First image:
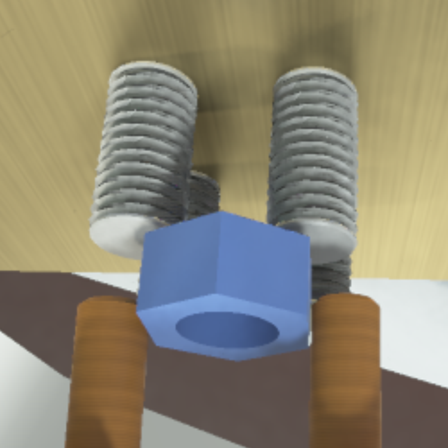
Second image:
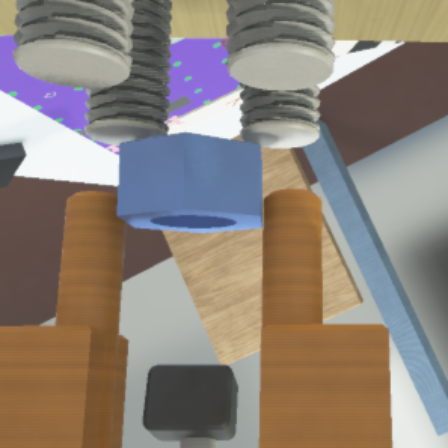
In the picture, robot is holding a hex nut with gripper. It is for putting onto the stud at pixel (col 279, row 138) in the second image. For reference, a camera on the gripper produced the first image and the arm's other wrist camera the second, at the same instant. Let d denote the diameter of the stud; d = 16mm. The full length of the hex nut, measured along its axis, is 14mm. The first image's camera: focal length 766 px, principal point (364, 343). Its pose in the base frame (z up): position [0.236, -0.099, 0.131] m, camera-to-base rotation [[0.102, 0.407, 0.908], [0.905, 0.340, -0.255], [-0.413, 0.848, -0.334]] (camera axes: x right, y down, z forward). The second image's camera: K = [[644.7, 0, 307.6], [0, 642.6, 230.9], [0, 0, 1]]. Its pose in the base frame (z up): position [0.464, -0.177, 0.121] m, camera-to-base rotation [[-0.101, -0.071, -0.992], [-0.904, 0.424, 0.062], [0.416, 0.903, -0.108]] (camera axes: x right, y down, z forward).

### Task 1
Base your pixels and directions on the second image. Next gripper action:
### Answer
Shift the hex nut 16.2 mm to the right and 2.4 mm nearer to the camera. Then push it straight on.
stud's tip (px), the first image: (136, 241)
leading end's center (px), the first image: (233, 254)
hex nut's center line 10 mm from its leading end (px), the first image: (229, 310)
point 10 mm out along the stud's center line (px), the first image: (130, 295)
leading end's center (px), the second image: (195, 153)
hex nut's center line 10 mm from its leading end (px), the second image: (194, 203)
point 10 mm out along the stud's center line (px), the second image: (279, 188)
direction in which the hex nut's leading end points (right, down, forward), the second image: [-0.01, -0.99, 0.14]
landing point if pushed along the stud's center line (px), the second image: (195, 139)
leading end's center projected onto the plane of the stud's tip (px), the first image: (234, 239)
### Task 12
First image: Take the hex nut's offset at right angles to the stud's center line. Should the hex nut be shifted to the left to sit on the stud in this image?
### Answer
Yes
